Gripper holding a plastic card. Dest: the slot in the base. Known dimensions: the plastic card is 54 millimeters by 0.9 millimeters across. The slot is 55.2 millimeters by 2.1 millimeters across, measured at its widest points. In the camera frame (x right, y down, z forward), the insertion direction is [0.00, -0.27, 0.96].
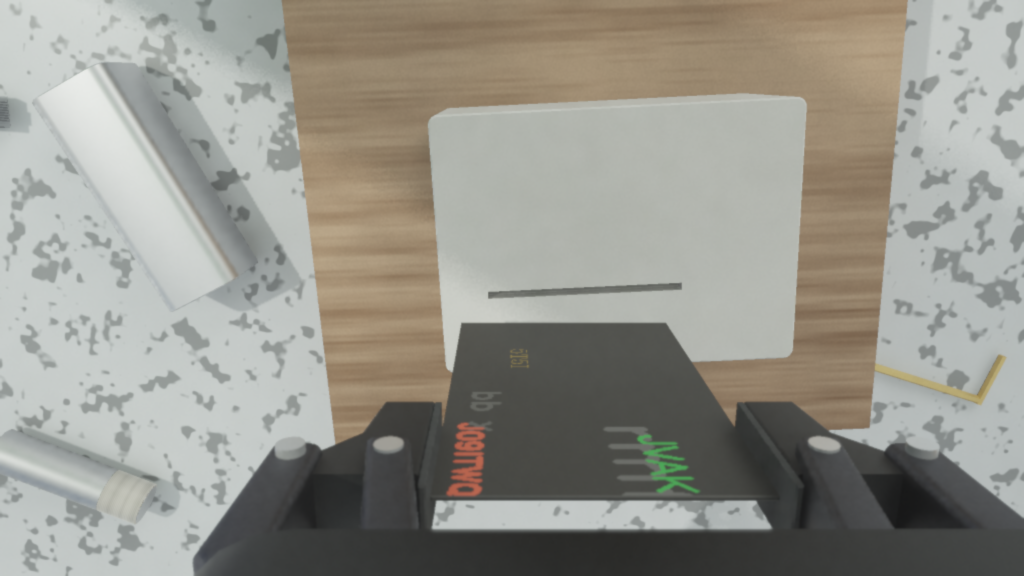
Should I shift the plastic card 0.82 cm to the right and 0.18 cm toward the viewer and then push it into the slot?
No. Twist the plastic card 3° anticlockwise, as seen from its tail end. Then make that move, and guide it straight in.
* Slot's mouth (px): (584, 290)
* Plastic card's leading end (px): (563, 324)
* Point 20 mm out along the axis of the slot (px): (592, 311)
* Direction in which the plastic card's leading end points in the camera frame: [0.00, -0.27, 0.96]
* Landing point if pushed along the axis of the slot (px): (558, 304)
